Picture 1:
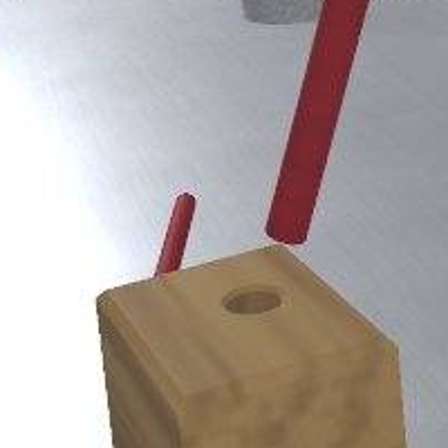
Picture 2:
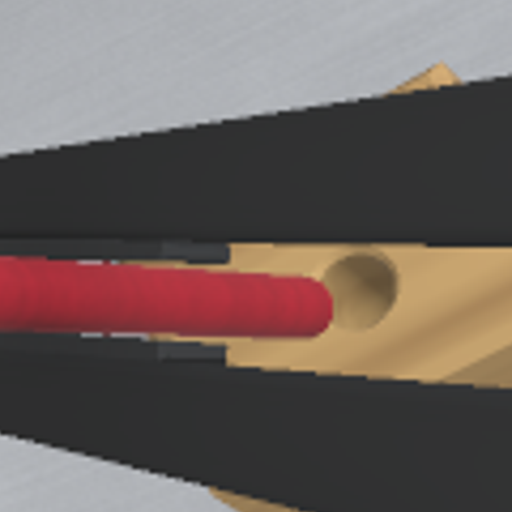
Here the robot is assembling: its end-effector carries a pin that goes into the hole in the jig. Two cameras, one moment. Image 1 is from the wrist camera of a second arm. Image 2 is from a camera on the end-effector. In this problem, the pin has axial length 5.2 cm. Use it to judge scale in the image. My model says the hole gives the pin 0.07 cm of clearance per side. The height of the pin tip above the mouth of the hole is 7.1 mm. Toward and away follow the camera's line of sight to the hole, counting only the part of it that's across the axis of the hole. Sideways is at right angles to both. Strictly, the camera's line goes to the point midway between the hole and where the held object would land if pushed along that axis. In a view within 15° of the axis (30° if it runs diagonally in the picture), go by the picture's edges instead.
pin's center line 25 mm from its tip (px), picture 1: [343, 13]
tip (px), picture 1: [285, 234]
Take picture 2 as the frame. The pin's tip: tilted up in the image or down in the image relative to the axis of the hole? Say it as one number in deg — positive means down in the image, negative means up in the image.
-16
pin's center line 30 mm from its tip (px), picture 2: [77, 297]
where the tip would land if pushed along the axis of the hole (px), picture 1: [291, 297]
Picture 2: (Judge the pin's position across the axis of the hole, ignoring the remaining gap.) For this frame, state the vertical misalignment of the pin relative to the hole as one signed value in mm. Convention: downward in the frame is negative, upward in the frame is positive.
-3.2 mm
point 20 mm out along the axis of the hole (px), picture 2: [227, 186]
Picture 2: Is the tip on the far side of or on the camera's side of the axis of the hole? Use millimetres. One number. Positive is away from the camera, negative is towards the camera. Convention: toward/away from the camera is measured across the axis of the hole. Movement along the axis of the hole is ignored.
-2.5
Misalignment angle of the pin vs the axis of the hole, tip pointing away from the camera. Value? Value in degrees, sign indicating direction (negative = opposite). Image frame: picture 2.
11
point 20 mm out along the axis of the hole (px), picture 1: [235, 119]
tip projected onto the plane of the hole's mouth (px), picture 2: [346, 341]
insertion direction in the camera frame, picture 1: [0.08, 0.98, 0.16]
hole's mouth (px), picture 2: [352, 289]
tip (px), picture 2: [303, 307]
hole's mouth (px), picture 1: [253, 299]
